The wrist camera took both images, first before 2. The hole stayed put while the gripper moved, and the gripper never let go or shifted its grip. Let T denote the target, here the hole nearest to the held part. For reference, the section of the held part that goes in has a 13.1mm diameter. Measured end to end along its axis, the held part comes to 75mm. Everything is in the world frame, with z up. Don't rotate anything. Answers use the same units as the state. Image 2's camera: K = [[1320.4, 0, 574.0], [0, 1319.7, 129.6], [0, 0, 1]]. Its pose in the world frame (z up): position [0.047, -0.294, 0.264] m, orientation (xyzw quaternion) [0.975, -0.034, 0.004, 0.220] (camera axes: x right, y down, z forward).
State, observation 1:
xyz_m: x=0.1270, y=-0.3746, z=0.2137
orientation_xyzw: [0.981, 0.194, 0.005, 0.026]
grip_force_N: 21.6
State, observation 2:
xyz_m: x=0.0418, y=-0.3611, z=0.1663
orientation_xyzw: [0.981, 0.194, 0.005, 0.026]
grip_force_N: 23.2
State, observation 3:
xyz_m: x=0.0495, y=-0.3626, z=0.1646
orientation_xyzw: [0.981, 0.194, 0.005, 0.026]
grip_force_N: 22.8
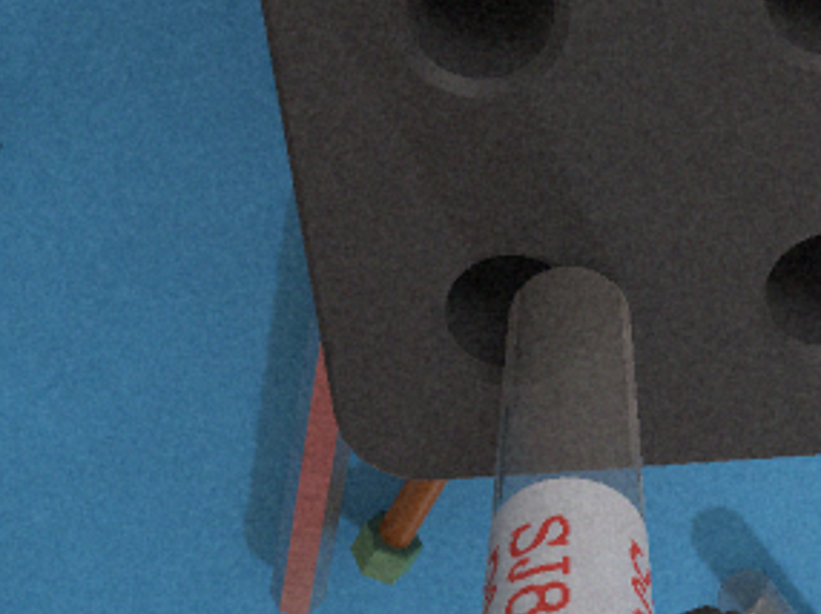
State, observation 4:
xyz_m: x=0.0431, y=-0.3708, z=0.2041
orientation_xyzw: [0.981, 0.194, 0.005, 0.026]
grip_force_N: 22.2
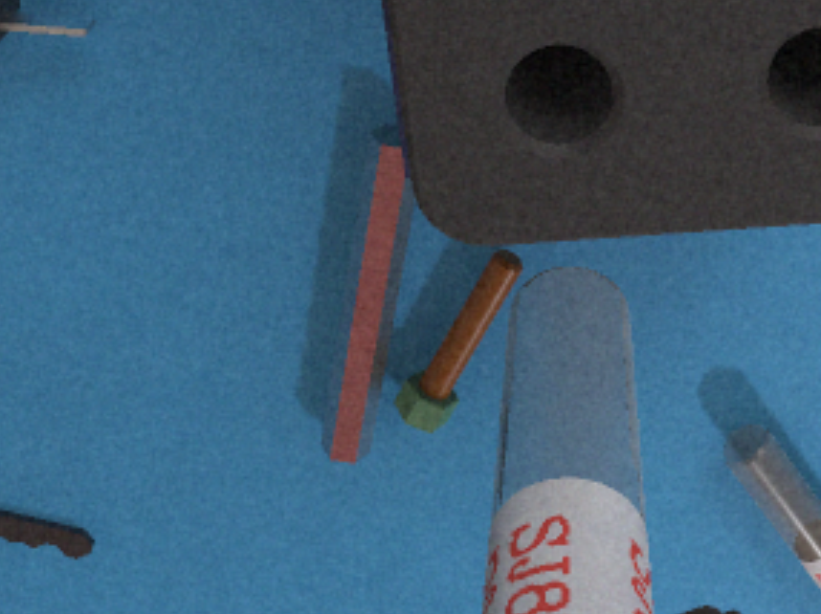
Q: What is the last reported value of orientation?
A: [0.981, 0.194, 0.005, 0.026]

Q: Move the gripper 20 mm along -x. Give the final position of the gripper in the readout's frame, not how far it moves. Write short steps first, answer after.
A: Now at x=0.0431, y=-0.3708, z=0.2041
Move by x=-0.0200, y=0.0000, z=0.0000
x: 0.0431 - 0.0200 = 0.0231
y: -0.3708 + 0.0000 = -0.3708
z: 0.2041 + 0.0000 = 0.2041
Answer: x=0.0231, y=-0.3708, z=0.2041

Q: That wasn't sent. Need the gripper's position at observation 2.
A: x=0.0418, y=-0.3611, z=0.1663
